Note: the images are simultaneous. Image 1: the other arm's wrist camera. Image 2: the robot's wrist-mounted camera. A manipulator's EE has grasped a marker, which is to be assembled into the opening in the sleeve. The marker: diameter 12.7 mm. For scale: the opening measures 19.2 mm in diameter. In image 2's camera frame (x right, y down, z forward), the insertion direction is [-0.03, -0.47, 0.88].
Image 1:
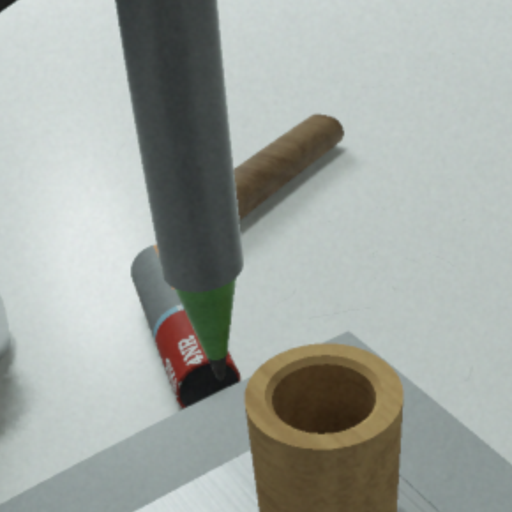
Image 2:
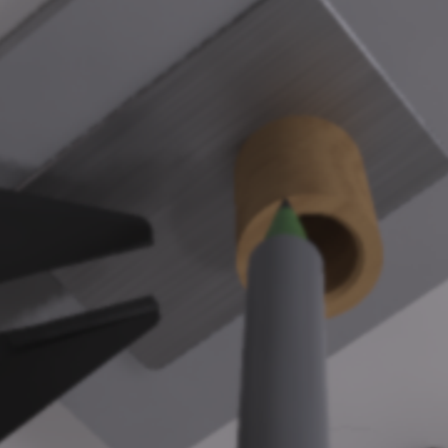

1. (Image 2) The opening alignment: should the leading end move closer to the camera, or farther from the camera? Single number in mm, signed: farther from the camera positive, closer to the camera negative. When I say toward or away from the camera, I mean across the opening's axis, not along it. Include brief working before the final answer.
Image 2: leading end at [285, 201], opening at [310, 259]
Image 1: leading end at [220, 377], opening at [323, 392]
Let g be the gap along the axis, d the offset away from image 2's camera, and s the offset to the right in image 2
s ≈ -3.3 mm
In image 2 it looks -11.2 mm out along the axis: 0.51 g + 0.86 d + 0.01 s = -11.2
In image 1 it looks 3.3 mm out along the axis: 0.75 g + 0.04 d + 0.66 s = 3.3
Solving: g = 8.3 mm, d = -17.9 mm
So: 17.9
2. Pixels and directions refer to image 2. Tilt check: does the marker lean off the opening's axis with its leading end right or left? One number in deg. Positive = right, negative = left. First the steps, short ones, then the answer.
Leading end at [285, 201]
50 mm back along its center line: [284, 357]
If it were straight, that would be at [302, 358]
The difference has a component of 18.4 px left
At about 6.72 px/mm, that's 18.4 / 6.72 = 2.7 mm
Its back end leans asin(2.7 / 50) = 3° that way, so its leading end points right
So: 3
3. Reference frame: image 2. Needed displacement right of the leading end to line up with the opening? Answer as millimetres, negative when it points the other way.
3.3
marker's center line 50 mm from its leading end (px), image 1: [180, 114]
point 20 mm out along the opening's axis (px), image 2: [317, 314]
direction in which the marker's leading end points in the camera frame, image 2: [0.03, -0.46, 0.89]
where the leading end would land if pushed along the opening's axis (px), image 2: [283, 181]
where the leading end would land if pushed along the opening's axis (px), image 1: [225, 412]
